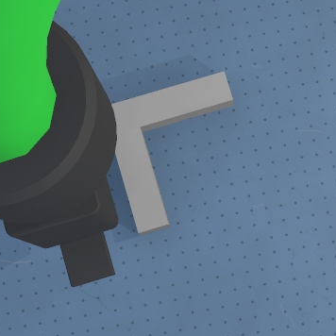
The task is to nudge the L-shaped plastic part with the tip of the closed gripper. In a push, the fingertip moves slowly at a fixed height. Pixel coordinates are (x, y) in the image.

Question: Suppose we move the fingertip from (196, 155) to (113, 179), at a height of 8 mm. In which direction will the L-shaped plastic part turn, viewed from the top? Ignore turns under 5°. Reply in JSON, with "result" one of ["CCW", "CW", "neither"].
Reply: {"result": "CW"}
